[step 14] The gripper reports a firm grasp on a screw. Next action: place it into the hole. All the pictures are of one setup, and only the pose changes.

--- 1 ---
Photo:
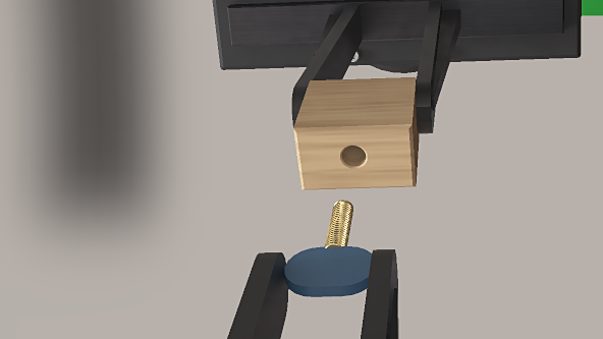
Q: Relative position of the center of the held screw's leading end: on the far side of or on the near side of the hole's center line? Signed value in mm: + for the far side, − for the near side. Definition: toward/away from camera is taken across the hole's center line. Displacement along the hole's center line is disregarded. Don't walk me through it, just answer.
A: 0

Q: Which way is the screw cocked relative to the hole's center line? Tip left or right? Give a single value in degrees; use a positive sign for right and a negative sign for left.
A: 0.0

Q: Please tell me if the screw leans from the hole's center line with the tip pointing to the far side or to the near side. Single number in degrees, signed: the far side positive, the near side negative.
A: 0.0

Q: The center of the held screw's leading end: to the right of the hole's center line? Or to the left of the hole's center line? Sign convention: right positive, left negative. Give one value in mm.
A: 0
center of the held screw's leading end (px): (343, 207)
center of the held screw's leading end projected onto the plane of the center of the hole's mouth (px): (353, 156)
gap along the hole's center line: 19 mm

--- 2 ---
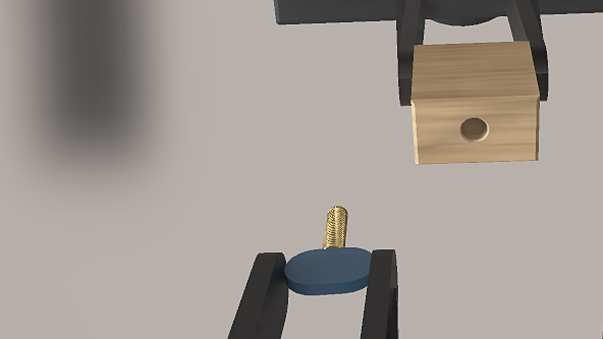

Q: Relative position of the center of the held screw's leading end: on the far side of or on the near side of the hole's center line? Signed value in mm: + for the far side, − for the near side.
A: 13

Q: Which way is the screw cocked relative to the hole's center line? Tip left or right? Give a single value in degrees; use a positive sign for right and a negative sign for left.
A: -2.4

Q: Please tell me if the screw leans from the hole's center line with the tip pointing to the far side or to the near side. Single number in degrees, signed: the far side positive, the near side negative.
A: 8.7

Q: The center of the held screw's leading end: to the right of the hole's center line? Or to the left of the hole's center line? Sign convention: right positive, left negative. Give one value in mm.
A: -25
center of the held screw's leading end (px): (337, 214)
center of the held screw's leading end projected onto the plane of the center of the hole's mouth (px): (344, 177)
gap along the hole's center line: 12 mm

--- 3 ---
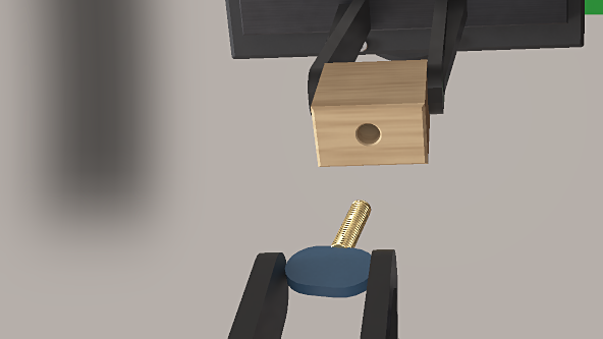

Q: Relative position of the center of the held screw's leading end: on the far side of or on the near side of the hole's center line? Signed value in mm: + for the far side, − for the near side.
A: 0

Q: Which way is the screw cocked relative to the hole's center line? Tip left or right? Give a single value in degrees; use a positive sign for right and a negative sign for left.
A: 9.9

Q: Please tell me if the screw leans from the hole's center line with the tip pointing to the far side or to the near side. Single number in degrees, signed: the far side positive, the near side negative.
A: -2.4

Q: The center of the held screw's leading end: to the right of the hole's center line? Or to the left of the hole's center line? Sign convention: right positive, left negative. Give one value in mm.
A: 1
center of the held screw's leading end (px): (361, 208)
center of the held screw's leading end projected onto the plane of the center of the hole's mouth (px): (373, 136)
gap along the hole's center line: 28 mm

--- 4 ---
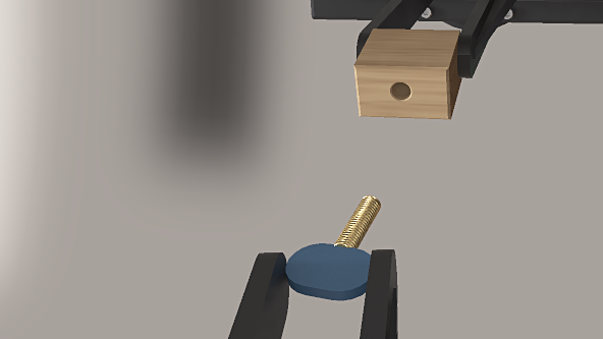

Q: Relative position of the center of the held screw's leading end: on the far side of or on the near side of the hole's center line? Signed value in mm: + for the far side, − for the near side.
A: -11

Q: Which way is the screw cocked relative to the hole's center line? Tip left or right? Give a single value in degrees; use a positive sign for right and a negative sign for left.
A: 7.1

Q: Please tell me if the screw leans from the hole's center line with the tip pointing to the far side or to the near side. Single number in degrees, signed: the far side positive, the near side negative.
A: -5.4

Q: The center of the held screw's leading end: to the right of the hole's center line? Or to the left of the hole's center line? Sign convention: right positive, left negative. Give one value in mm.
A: 3
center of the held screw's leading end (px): (371, 203)
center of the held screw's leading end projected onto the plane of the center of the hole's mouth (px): (424, 59)
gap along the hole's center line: 62 mm
